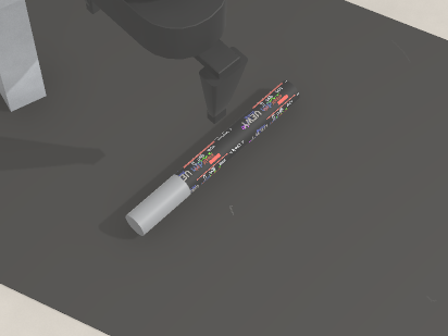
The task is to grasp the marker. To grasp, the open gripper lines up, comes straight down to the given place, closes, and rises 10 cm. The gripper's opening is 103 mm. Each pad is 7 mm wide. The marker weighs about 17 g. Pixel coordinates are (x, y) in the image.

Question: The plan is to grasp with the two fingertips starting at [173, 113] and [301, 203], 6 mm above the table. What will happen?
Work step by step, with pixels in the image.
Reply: Way in: clear.
The fingers overlap it by 10 mm from their tips.
Width at the pads: 17 mm
Once gripped, the pads press on it about 10° from head-on.
Weight: about 17 g
Center of mass: [215, 155], 8 mm horizontally from the middle of where it's gripped
The pads can hold that.
Answer: It's held firmly, and lifts cleanly.
